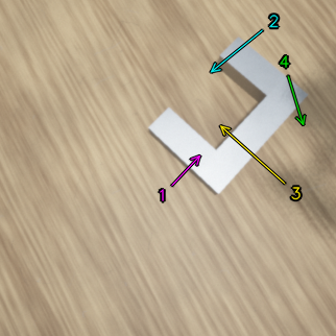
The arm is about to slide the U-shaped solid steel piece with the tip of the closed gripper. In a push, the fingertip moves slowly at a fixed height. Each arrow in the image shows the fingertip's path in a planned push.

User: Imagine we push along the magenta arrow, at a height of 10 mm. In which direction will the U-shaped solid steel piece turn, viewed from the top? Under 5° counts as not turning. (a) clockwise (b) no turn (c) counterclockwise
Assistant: b
